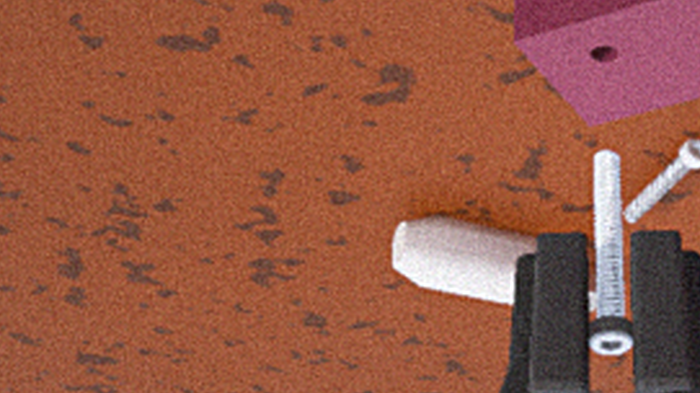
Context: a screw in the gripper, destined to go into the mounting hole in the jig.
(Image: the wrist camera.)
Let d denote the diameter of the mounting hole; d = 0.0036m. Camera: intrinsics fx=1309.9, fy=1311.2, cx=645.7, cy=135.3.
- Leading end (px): (607, 157)
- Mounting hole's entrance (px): (604, 54)
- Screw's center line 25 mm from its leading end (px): (611, 340)
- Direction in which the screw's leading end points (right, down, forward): [-0.04, -0.77, 0.64]
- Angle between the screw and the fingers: 16 deg

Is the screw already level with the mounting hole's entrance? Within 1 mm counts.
No
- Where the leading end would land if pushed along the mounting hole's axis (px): (604, 49)

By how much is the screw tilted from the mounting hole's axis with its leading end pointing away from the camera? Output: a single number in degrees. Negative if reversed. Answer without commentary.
8

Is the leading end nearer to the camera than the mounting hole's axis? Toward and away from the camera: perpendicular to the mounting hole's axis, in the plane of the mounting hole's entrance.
Yes
